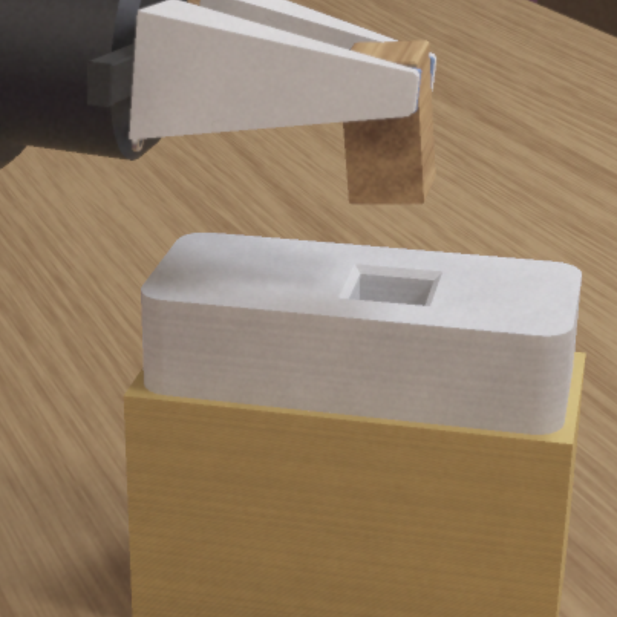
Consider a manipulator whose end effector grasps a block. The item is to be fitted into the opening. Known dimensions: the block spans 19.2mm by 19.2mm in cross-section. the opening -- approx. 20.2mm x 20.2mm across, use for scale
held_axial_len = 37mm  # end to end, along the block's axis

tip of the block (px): [392, 191]
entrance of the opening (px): [391, 284]
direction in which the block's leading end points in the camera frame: [0.10, 0.89, 0.45]
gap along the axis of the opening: 26.9 mm
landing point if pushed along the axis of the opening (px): [389, 288]
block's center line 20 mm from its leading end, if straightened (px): [395, 115]
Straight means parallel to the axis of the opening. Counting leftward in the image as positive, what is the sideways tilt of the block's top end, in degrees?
5.4°
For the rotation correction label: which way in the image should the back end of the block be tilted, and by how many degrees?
Right, 5.4°
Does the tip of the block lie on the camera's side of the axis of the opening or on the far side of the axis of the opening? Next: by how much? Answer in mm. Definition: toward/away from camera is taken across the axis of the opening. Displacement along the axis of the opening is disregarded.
2.4 mm to the camera's side
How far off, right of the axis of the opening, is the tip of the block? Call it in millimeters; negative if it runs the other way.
-0.5
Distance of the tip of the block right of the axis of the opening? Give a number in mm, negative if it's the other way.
-0.5
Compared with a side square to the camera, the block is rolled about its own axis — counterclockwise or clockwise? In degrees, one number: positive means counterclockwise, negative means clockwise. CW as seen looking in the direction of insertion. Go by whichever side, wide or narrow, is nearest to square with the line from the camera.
-11.1
